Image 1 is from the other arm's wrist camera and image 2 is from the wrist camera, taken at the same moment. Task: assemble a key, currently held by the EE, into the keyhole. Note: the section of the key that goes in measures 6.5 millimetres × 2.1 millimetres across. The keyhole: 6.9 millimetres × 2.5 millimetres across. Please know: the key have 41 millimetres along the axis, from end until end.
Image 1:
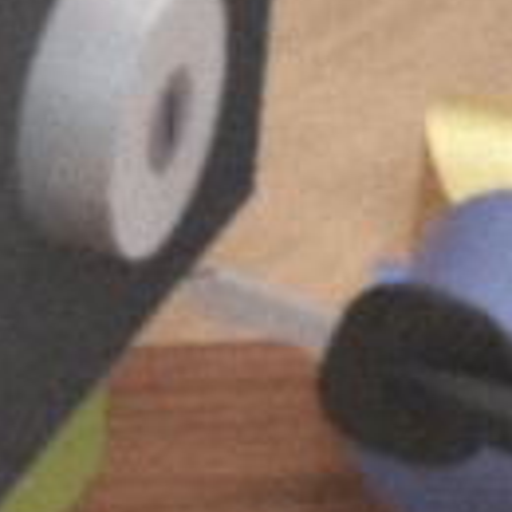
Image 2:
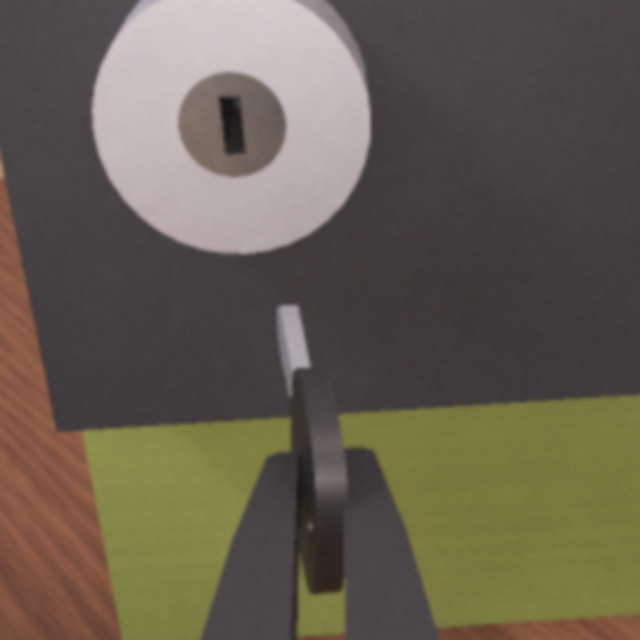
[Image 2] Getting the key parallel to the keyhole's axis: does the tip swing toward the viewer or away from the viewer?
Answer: away

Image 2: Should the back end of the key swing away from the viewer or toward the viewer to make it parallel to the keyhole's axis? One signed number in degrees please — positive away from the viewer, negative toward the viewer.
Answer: -11

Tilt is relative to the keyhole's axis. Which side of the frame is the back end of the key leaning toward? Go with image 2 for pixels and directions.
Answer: Right

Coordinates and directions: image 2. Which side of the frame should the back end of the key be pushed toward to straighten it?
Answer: Left

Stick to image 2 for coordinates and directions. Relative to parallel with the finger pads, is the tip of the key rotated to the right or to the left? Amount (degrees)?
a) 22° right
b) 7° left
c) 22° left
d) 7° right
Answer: b

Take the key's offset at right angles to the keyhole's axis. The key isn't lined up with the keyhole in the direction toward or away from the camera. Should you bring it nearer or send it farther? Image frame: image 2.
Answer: Nearer

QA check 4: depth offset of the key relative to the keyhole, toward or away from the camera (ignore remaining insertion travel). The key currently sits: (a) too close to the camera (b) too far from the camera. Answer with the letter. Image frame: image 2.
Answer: b

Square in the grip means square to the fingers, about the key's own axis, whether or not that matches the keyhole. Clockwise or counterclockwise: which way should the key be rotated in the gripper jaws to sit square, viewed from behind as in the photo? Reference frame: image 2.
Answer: Counterclockwise
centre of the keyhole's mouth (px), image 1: (170, 119)
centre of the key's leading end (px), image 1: (184, 283)
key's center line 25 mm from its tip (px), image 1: (379, 362)
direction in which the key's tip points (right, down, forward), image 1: [-0.92, -0.38, 0.08]
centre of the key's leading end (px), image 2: (285, 312)
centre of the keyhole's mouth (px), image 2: (232, 125)
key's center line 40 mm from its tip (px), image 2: (330, 552)
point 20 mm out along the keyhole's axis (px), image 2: (220, 185)
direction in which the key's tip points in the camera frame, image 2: [-0.17, -0.66, 0.74]
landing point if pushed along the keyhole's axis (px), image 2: (286, 307)
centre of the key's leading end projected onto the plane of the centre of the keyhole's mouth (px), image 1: (172, 279)
